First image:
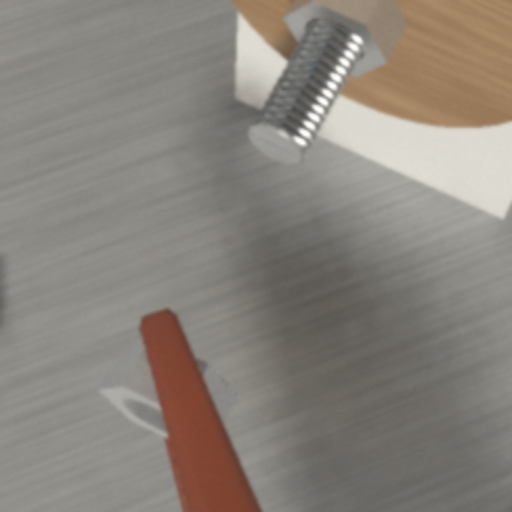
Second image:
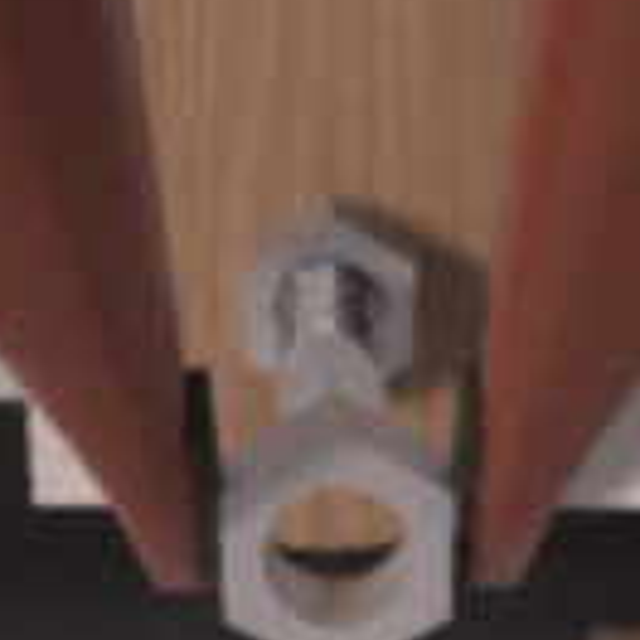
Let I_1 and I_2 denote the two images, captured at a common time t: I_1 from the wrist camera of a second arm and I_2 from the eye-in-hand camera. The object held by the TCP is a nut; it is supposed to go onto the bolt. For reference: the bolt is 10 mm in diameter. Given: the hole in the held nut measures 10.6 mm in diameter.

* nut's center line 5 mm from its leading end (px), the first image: (166, 396)
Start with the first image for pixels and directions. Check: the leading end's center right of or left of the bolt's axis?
right
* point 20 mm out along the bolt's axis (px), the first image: (217, 250)
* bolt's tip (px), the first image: (275, 146)
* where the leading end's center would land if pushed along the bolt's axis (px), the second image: (334, 345)
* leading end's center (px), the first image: (182, 367)
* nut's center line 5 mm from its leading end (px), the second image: (336, 539)
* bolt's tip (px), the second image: (330, 388)
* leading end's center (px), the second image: (336, 512)
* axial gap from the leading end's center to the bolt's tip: 38.6 mm
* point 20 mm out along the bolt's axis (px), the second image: (330, 471)
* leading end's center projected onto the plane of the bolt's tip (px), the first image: (297, 157)
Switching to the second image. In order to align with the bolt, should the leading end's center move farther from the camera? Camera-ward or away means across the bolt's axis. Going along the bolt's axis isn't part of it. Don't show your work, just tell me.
yes
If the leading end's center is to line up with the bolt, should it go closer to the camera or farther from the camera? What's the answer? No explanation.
farther
